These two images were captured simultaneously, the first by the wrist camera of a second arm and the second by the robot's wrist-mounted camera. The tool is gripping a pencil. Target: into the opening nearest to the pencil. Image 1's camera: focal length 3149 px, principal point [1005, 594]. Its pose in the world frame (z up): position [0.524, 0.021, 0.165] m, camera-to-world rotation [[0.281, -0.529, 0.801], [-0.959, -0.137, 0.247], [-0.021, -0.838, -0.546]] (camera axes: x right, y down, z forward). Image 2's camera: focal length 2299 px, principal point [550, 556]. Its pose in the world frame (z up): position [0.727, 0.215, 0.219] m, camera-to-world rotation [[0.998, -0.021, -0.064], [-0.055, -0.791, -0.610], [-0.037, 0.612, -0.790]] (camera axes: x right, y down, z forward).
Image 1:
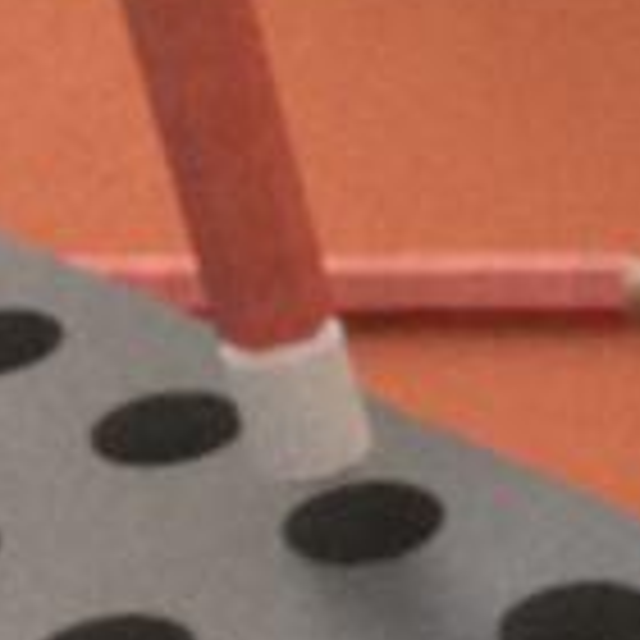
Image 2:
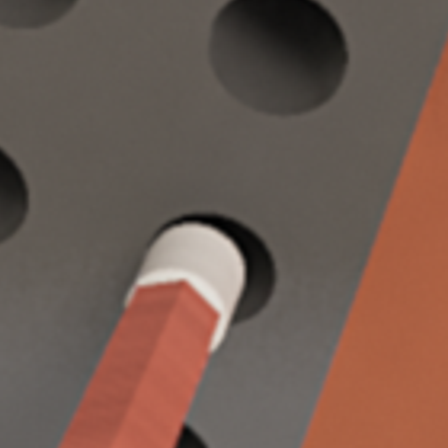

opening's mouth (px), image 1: [363, 522]
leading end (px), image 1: [316, 465]
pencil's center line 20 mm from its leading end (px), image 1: [241, 197]
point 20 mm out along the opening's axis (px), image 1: [322, 260]
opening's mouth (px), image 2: [210, 270]
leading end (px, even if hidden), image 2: [197, 265]
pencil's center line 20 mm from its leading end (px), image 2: [149, 375]
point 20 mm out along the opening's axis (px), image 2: [170, 403]
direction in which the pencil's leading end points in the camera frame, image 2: [0.05, -0.52, 0.85]
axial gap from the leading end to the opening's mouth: 4.1 mm
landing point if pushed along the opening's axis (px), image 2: [205, 240]
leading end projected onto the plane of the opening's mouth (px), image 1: [325, 516]
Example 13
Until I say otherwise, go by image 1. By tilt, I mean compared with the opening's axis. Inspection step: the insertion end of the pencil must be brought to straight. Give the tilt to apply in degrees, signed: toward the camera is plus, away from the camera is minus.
-3°
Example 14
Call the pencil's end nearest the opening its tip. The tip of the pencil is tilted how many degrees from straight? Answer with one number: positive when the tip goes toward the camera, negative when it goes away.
+3°
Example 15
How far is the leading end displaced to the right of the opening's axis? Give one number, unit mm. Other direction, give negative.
-2.5
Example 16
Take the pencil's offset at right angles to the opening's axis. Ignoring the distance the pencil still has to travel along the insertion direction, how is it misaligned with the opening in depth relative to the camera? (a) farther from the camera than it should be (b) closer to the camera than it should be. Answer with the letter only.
a
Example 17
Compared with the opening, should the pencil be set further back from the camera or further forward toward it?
Further forward
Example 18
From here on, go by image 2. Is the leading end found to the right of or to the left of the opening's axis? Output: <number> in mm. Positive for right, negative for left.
-1.1
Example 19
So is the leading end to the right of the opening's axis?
no
